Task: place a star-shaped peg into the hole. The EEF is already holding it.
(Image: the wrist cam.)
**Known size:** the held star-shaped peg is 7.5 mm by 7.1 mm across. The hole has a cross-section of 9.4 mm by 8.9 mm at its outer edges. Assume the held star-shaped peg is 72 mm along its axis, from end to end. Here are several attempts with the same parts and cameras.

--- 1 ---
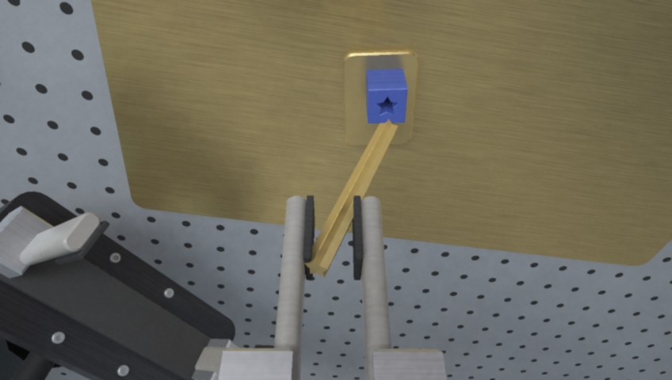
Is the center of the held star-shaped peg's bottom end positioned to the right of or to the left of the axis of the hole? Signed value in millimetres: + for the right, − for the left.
-0.5
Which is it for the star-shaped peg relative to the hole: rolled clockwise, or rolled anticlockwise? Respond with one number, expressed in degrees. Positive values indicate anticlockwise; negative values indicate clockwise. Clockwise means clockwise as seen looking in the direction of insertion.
3
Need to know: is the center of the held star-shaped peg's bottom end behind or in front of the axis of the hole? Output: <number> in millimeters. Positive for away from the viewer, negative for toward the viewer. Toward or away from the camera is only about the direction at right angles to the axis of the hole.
-5.3
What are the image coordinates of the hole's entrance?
(387, 106)
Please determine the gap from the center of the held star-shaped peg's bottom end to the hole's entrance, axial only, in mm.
23.5

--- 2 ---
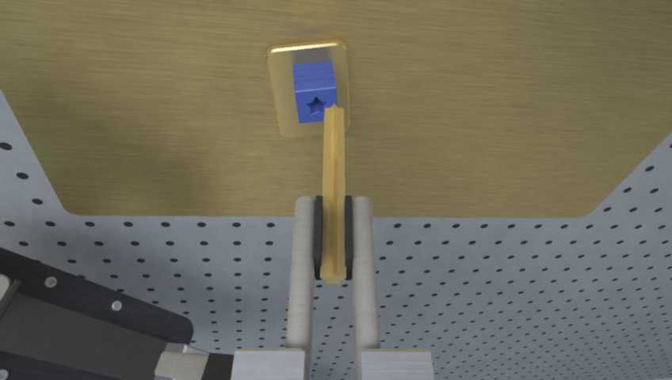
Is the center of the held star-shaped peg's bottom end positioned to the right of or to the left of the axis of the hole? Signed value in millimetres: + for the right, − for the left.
6.5
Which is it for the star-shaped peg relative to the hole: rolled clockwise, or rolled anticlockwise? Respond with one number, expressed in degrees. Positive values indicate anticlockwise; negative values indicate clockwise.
-3
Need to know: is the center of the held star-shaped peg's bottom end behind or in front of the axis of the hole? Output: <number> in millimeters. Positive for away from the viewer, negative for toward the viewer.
-5.5
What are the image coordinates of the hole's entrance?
(317, 106)
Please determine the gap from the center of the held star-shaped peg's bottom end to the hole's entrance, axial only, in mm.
10.5

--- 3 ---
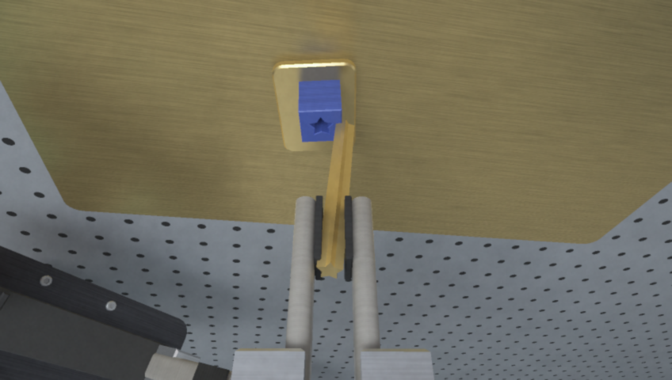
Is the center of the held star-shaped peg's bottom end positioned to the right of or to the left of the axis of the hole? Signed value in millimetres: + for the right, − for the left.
9.6
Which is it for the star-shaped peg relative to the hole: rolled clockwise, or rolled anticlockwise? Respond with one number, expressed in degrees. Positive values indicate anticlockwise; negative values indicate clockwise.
-6
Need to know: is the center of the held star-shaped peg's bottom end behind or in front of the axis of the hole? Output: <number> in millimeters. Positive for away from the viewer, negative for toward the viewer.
-0.2
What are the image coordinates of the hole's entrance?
(321, 126)
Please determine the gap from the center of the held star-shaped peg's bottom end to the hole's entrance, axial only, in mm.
0.8

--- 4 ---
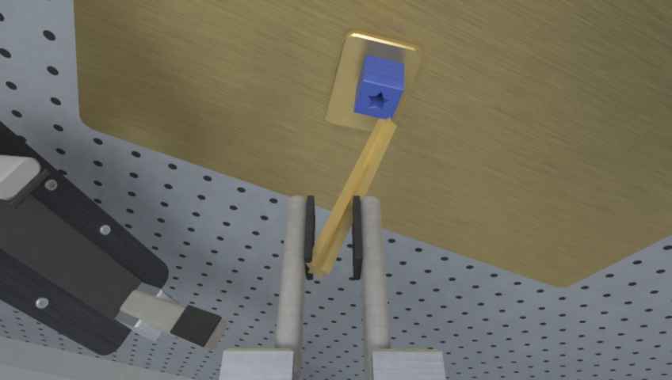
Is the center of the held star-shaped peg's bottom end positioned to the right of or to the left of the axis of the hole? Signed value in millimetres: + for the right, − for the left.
4.2
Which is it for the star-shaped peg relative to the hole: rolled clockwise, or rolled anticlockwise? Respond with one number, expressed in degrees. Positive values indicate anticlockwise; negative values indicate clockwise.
1
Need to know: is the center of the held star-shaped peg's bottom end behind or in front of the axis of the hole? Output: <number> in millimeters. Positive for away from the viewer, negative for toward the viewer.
-1.0
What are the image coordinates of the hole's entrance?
(378, 101)
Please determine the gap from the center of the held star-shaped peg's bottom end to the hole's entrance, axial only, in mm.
14.9

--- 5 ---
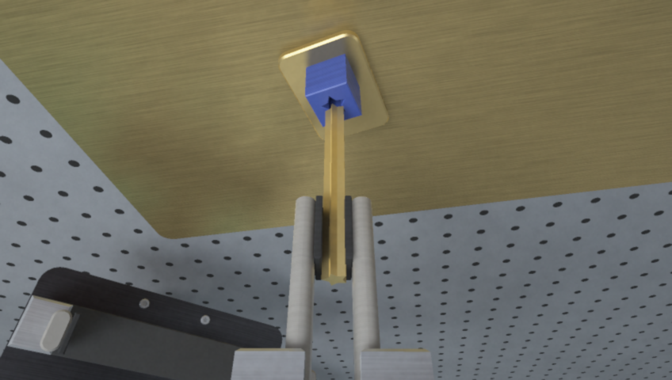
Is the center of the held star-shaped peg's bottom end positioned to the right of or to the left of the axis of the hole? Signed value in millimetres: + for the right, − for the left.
0.5
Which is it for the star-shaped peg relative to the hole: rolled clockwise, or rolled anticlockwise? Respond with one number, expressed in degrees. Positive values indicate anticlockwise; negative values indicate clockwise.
-2
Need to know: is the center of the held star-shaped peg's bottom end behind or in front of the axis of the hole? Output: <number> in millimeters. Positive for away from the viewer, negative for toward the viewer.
1.4
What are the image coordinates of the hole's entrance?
(334, 106)
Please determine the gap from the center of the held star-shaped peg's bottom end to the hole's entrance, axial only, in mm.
1.0
